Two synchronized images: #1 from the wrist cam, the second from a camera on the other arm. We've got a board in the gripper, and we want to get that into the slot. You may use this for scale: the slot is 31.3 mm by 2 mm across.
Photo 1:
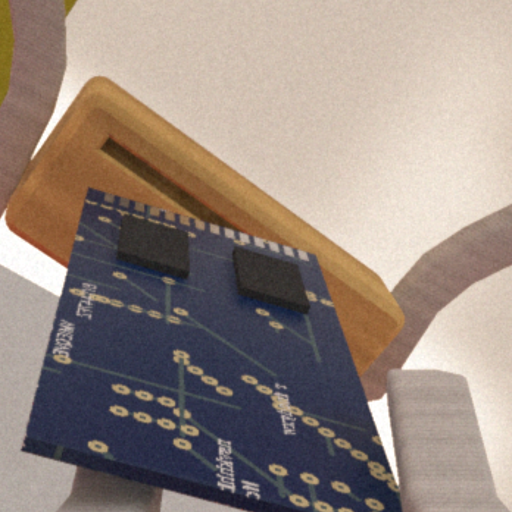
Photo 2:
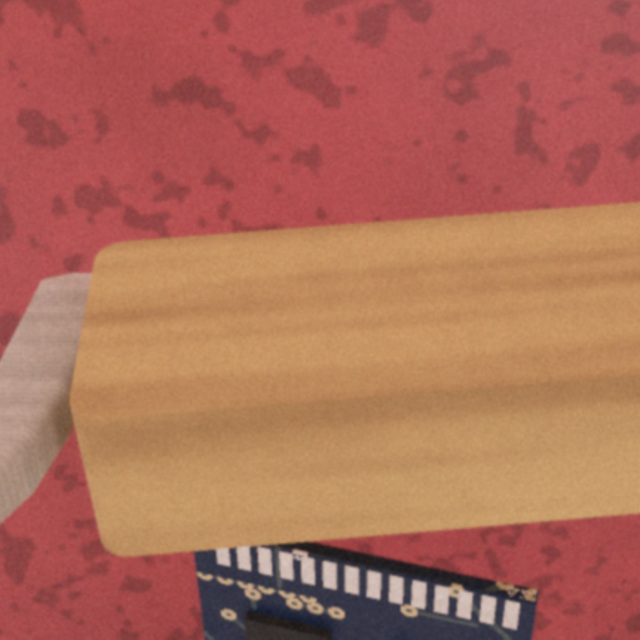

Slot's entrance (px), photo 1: x=198, y=210
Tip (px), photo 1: x=201, y=226
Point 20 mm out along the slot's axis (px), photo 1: x=209, y=257
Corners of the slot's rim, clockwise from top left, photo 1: x=108, y=137, x=293, y=268, x=284, y=279, x=99, y=149
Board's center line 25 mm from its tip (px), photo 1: x=206, y=295
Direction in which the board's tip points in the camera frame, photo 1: [0.00, -0.40, 0.92]
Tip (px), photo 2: x=360, y=558
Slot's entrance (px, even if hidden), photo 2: x=358, y=501
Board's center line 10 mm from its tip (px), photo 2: x=359, y=628
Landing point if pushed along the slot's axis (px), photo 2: x=357, y=500
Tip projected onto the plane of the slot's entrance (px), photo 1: x=198, y=211

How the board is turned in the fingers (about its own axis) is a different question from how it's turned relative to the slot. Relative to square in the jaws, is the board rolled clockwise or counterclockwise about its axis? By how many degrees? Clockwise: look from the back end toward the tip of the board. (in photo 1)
Clockwise, 19.8 deg

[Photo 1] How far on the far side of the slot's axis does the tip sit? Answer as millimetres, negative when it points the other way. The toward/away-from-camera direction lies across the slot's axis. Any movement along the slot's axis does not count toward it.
0.0

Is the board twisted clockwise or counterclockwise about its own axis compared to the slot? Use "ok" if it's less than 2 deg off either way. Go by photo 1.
Counterclockwise

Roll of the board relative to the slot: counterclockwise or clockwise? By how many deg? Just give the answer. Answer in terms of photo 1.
Counterclockwise, 19.4 deg

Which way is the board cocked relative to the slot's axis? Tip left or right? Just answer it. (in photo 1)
Right

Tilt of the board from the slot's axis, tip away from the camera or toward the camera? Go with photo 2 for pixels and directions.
Toward

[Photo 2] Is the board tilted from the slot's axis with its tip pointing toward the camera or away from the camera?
Toward
